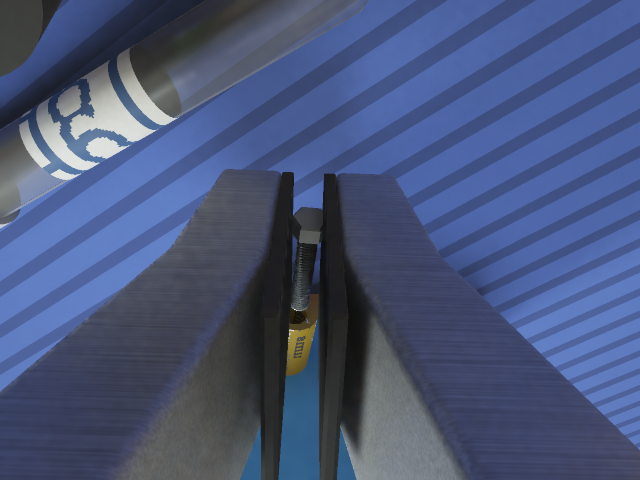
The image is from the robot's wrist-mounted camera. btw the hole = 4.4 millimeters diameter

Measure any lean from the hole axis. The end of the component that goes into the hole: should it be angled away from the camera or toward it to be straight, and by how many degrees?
Toward the camera, 5°
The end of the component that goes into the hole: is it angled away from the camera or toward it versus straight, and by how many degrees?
Away from the camera, 5°
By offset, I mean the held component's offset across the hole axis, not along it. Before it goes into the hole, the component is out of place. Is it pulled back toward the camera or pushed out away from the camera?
Pulled back
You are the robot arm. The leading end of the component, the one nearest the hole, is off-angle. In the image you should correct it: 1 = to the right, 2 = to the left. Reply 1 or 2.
2
